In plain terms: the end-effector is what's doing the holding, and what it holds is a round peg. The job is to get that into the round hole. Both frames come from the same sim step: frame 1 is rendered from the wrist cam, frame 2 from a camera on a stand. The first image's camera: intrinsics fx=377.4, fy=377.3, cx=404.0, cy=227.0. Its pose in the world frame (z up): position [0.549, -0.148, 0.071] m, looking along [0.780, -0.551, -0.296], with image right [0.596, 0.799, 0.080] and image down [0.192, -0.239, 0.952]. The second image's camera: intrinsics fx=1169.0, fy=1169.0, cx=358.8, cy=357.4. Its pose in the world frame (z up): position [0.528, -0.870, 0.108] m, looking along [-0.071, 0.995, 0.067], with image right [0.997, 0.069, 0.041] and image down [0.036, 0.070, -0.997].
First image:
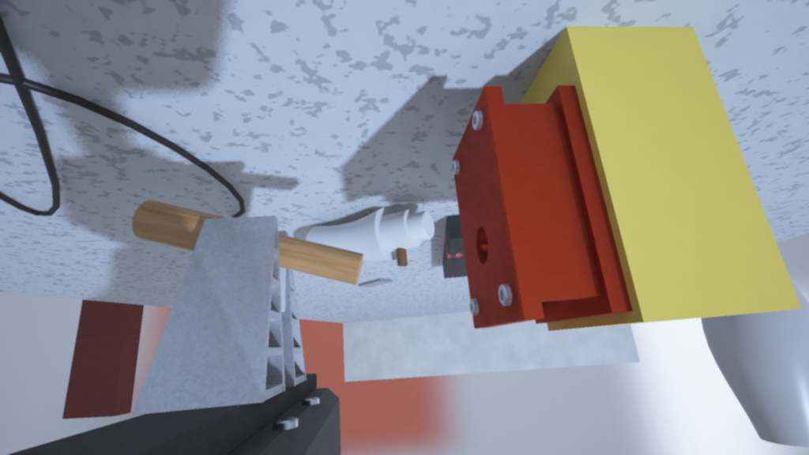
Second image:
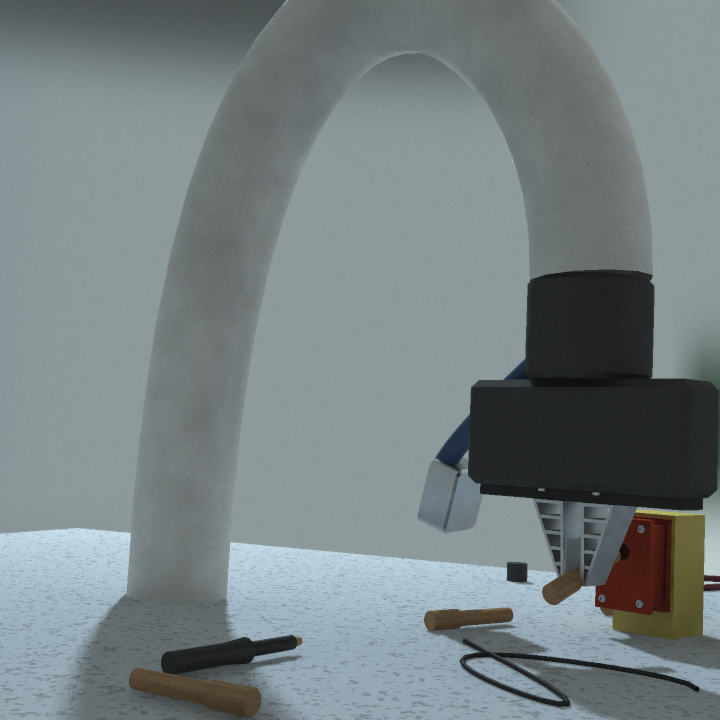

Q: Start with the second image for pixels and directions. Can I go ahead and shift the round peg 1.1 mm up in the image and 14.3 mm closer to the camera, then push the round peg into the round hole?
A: Not yet. That move goes the wrong way. Swing the round peg's rear end 17.3° up in the image, pivoting on its tip. Shift the round peg 1.1 mm up in the image and 14.3 mm farther from the camera. Then push it straight in.
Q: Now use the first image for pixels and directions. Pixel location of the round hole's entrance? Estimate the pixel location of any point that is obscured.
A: [481, 245]
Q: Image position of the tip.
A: [359, 269]
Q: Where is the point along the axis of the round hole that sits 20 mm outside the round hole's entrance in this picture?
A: [402, 249]
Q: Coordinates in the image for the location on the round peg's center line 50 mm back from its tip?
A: [184, 228]
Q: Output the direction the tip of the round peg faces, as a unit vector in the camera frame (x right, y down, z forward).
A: [0.97, 0.23, -0.01]
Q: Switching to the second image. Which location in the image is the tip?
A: [613, 554]
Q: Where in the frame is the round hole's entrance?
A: [622, 551]
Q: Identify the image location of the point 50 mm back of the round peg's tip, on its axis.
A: [562, 587]
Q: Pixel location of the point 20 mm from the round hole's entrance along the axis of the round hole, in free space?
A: [602, 553]
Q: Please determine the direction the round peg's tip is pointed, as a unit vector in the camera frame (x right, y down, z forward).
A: [0.68, -0.22, 0.70]
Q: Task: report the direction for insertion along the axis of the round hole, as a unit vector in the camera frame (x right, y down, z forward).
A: [0.71, 0.08, 0.70]
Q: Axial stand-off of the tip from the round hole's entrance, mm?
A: 30.9 mm
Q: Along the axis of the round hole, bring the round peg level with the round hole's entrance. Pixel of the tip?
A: [644, 552]
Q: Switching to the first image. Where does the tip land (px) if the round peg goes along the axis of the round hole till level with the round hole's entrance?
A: [468, 262]
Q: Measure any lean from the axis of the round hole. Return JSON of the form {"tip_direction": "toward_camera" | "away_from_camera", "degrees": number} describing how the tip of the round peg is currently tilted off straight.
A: {"tip_direction": "toward_camera", "degrees": 5.2}
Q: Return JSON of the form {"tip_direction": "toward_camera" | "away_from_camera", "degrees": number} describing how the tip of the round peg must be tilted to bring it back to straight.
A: {"tip_direction": "away_from_camera", "degrees": 5.2}
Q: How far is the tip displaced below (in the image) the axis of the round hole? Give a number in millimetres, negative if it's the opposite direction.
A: +4.3
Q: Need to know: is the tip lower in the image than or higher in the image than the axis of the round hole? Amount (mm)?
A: lower, 4.3 mm
